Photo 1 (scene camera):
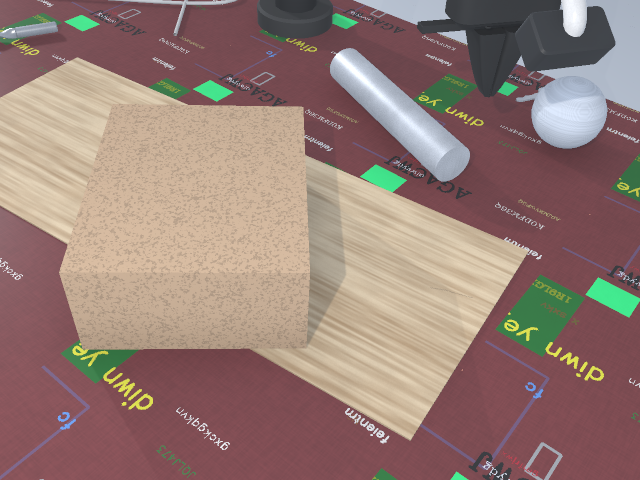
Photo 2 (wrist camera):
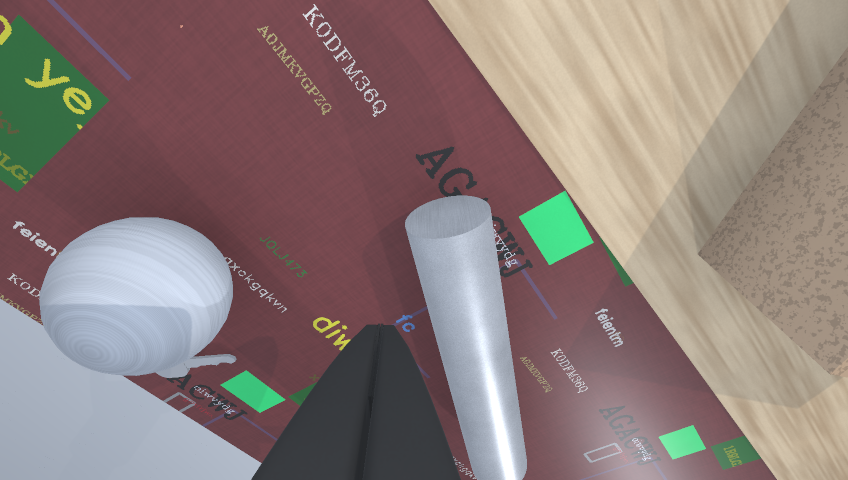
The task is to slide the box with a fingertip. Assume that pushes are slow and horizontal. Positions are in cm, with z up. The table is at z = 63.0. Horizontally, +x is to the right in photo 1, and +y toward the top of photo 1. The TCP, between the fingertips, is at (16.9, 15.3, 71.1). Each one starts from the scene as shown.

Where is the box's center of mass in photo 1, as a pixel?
(202, 217)

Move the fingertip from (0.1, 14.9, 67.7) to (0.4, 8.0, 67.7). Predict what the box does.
It slides, and turns clockwise by about 15° (seen from above).

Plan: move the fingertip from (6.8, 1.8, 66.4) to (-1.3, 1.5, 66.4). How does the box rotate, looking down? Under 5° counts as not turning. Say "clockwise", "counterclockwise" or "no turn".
clockwise
